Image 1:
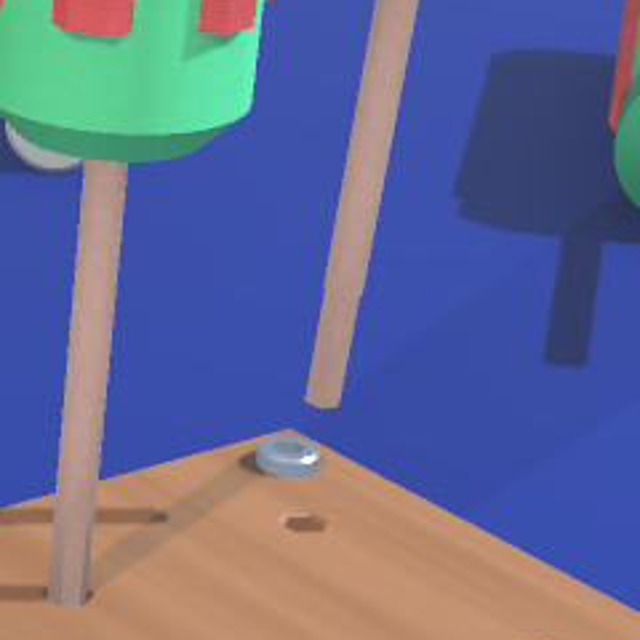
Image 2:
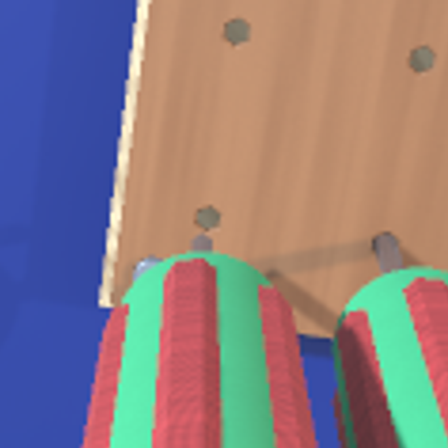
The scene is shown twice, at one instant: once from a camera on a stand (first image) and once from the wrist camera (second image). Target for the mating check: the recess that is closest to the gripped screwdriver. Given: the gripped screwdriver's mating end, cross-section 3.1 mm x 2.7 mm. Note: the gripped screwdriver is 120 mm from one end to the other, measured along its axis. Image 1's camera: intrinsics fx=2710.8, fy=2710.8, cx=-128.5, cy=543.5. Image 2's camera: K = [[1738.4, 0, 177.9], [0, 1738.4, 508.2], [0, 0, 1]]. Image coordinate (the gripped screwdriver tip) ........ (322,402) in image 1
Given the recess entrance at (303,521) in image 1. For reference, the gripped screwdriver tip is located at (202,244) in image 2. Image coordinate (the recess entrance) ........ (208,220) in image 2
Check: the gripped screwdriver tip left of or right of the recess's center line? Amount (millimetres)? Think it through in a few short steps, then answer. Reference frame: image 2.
Leading end at (202,244), recess at (208,220)
Gap along the axis ≈ 10.5 mm
Pushed straight in, it lands at (202,221)
Its miss has a component of 5.7 px left
Scale that way ≈ 7.16 px/mm
Offset = 5.7 / 7.16 = 0.8 mm
=> left, 0.8 mm
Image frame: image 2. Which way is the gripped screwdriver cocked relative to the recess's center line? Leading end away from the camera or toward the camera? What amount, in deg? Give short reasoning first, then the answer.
Leading end at (202,244)
50 mm back along its center line: (202,354)
If it were straight, that would be at (198,381)
The difference has a component of 26.6 px toward the camera
At about 8.67 px/mm, that's 26.6 / 8.67 = 3.1 mm
Its tail end leans asin(3.1 / 50) = 4° that way, so its leading end points away from the camera
=> away, 4°
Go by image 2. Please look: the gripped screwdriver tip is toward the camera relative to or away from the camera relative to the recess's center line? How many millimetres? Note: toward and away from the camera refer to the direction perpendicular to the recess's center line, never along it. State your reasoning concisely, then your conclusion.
Image 2: leading end at (202,244), recess at (208,220)
Image 1: leading end at (322,402), recess at (303,521)
Let g be the gap along the axis, d the offset away from image 2's camera, and s the offset to the right in image 2
s ≈ -0.8 mm
In image 2 it looks 3.2 mm out along the axis: 0.28 g + 0.96 d + 0.01 s = 3.2
In image 1 it looks 9.9 mm out along the axis: 0.9 g + 0.25 d - 0.35 s = 9.9
Solving: g = 10.6 mm, d = 0.2 mm
=> away, 0.2 mm
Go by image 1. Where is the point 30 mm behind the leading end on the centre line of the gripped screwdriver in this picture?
(387,49)
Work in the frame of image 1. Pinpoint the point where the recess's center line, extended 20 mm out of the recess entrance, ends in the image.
(333,296)
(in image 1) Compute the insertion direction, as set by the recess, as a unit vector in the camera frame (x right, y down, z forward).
[-0.05, 0.89, 0.45]
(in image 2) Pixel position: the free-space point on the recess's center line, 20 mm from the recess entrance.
(207,264)
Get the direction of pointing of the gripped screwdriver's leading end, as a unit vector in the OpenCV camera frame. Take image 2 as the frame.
[0.01, -0.38, 0.93]
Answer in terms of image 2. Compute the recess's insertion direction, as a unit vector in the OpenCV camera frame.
[0.02, -0.43, 0.90]
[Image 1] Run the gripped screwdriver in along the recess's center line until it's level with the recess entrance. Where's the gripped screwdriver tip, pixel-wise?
(306,518)
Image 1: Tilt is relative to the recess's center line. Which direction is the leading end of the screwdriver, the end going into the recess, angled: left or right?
left
